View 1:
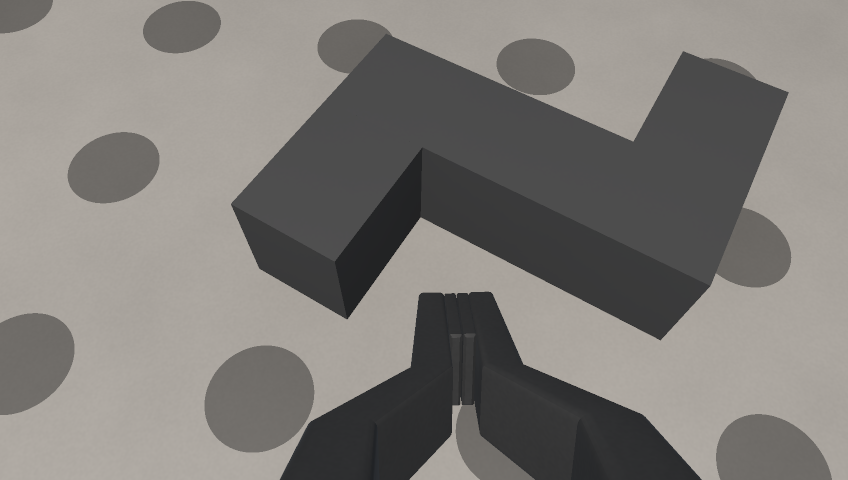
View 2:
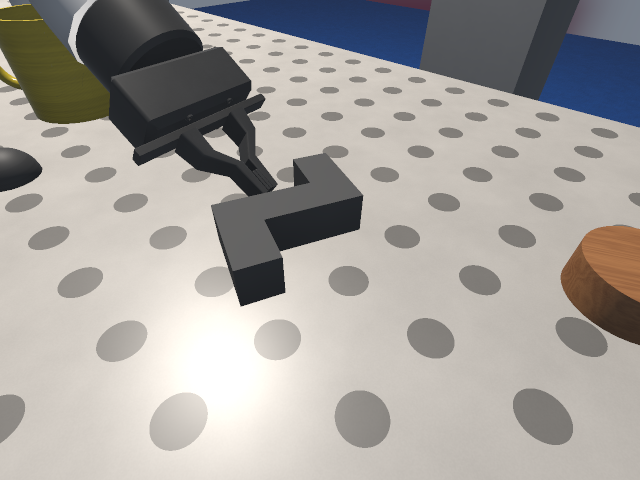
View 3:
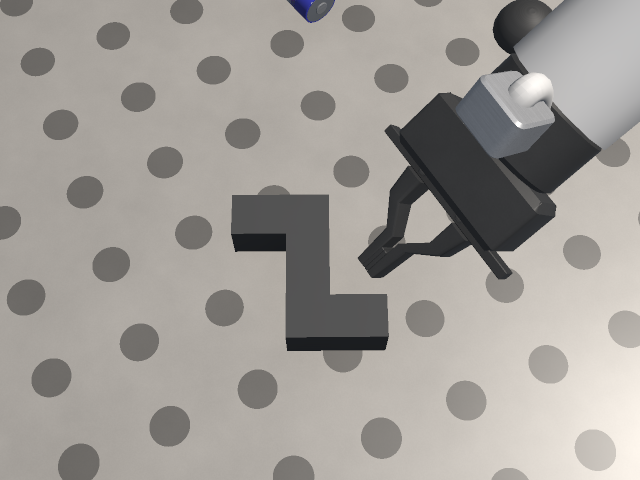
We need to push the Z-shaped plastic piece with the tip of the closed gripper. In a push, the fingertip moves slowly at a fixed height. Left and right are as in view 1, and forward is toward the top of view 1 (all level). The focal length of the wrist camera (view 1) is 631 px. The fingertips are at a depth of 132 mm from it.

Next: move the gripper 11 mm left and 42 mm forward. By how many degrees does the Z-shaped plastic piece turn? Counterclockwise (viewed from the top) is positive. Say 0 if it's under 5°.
-19
